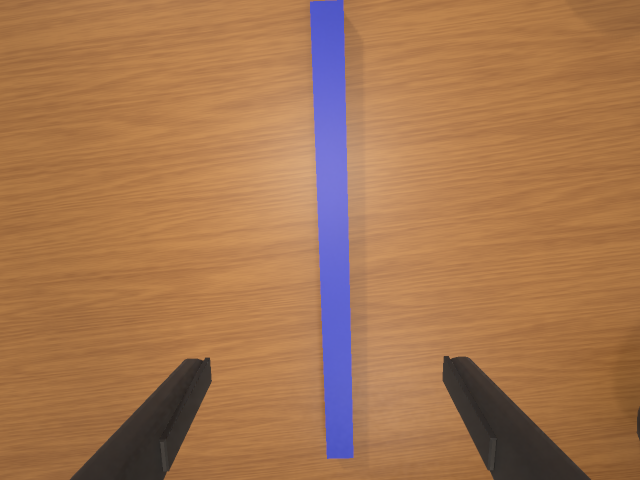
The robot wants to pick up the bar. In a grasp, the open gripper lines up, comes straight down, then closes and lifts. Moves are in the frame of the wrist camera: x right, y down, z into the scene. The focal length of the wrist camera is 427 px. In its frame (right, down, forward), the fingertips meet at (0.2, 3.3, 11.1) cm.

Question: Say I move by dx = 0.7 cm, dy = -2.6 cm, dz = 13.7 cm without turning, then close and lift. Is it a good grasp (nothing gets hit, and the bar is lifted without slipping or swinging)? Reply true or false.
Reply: true
